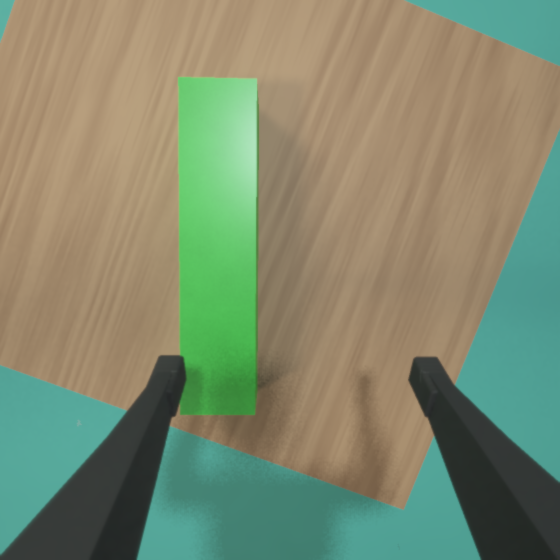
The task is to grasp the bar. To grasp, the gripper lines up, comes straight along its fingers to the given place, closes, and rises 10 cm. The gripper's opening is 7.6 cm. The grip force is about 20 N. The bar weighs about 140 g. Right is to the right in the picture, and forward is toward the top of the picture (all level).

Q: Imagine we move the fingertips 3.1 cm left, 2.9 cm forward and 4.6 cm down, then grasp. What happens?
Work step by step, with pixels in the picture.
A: Open fingertips: [140, 276] and [306, 278]
Their height above the table: 2.6 cm
Way in: clear.
The fingers overlap it by 0.8 cm from their tips.
Width at the pads: 3.3 cm
Once gripped, the pads press on it head-on.
Weight: about 140 g
Center of mass: [222, 251]
The pads can hold that.
Answer: It's held firmly, and lifts cleanly.

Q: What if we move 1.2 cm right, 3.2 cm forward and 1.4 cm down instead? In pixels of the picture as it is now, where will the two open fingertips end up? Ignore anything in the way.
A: [226, 270] and [429, 272]

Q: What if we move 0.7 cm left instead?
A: [165, 367] and [390, 368]

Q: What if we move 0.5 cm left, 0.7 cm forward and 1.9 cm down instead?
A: [183, 336] and [378, 337]

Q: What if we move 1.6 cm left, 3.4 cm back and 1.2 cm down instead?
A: [151, 448] and [354, 447]

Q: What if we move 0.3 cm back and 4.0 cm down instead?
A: [206, 347] and [376, 348]

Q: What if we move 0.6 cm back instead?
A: [186, 385] and [410, 385]

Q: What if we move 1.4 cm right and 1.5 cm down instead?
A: [233, 355] and [432, 356]

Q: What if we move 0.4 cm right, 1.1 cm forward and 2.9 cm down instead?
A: [210, 322] and [392, 323]
